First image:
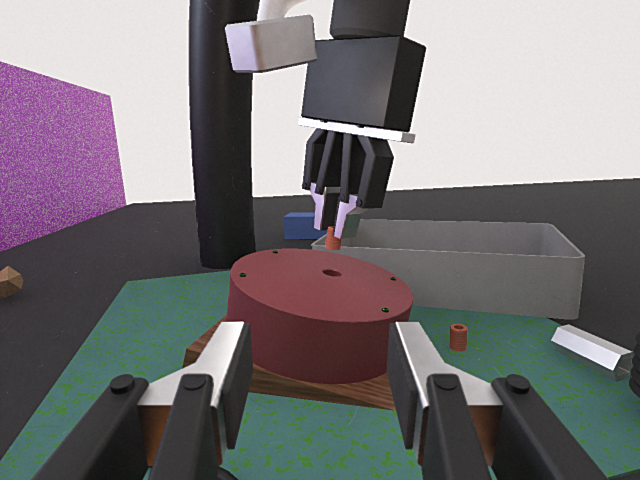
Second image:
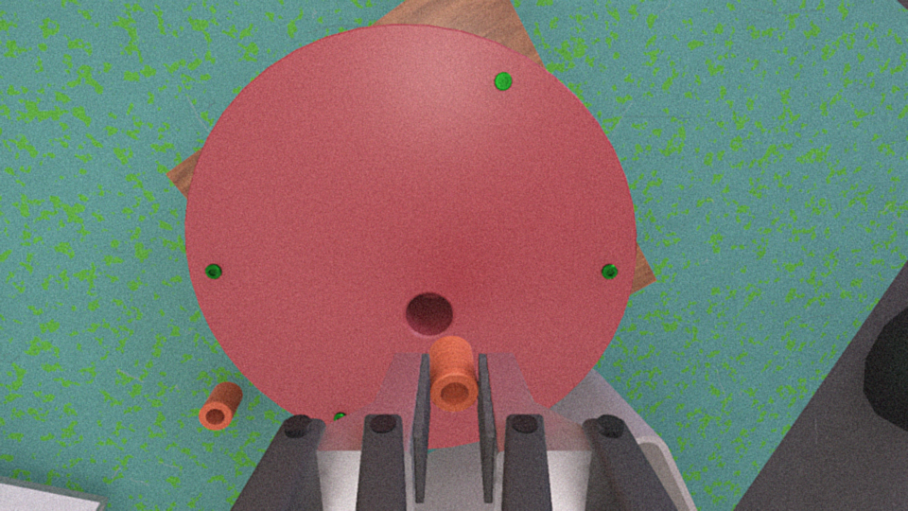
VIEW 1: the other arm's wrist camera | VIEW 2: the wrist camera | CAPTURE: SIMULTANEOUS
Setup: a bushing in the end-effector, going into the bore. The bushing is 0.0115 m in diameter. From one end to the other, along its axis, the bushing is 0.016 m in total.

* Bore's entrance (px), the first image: [332, 272]
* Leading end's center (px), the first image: [332, 248]
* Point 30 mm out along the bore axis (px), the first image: [338, 233]
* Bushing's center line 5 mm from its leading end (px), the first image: [333, 241]
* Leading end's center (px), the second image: [450, 354]
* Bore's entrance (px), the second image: [429, 315]
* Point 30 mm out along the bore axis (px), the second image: [423, 374]
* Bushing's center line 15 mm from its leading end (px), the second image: [454, 392]
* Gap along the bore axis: 16 mm
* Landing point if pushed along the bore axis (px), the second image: [450, 324]
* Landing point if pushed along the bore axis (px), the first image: [329, 269]

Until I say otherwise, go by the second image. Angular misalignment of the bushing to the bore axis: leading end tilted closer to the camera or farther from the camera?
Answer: Closer

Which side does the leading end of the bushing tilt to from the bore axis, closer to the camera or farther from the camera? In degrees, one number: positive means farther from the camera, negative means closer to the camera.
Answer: -4

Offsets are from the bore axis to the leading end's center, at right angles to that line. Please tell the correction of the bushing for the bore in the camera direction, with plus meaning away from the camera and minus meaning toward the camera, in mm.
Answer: -2 mm

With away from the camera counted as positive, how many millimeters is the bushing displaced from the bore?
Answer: 2 mm

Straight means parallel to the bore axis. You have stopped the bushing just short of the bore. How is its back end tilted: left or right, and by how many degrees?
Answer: Right, 4°

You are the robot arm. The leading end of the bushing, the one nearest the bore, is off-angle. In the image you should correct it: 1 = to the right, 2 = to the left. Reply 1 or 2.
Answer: 1

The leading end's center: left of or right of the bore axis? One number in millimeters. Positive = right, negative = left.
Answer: 7
